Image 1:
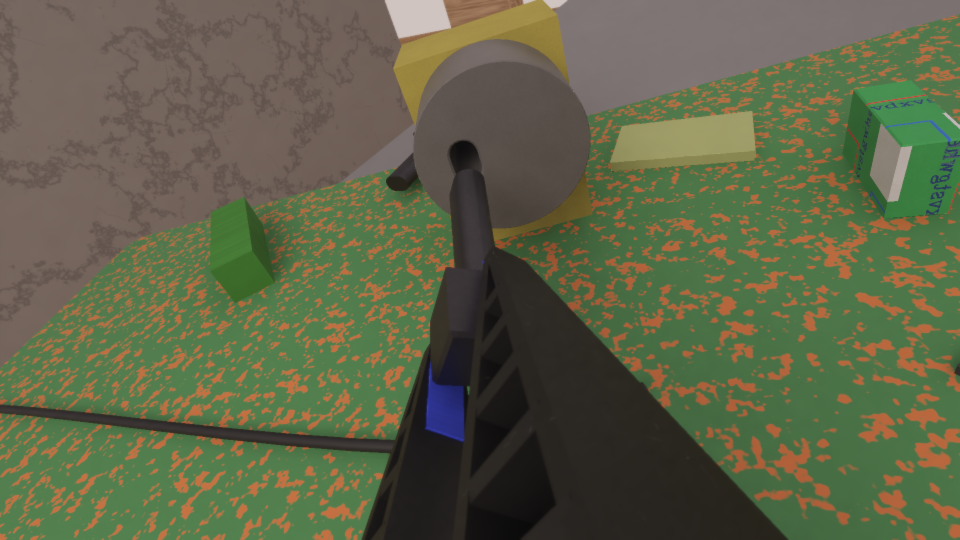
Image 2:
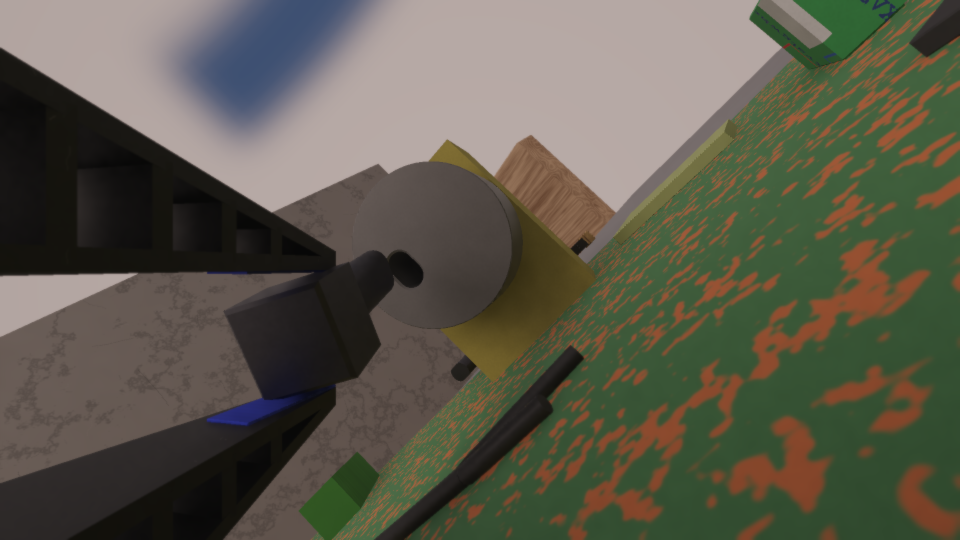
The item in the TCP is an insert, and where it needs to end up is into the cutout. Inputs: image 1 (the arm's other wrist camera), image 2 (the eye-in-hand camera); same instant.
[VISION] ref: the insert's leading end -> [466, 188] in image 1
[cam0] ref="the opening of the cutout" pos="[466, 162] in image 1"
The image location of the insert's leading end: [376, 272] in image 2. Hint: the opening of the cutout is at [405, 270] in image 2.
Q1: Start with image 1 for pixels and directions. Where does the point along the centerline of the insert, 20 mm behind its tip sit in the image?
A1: [471, 230]
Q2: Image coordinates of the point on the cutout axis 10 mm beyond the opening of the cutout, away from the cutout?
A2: [466, 174]
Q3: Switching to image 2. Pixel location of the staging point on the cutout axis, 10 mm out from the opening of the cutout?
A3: [395, 272]
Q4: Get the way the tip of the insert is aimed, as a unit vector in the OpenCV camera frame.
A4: [0.07, -0.22, 0.97]
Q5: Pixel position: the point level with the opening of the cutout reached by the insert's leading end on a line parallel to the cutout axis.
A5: [402, 266]
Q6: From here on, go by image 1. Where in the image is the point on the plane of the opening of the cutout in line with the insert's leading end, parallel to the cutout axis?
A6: [465, 157]
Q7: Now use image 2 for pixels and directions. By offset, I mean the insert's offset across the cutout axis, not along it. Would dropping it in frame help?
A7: Yes
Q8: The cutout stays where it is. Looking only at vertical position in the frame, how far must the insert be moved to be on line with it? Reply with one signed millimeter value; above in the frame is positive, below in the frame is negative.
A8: -1.5 mm
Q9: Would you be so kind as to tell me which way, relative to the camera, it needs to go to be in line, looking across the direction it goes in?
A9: Toward the camera
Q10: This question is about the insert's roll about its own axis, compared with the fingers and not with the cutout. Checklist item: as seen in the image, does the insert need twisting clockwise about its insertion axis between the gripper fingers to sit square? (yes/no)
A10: Yes
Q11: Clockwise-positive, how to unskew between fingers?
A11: +17°
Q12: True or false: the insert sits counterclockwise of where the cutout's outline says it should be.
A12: False.
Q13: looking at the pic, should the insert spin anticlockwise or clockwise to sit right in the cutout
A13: anticlockwise
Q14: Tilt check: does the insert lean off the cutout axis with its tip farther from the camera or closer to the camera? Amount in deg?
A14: 6 deg farther
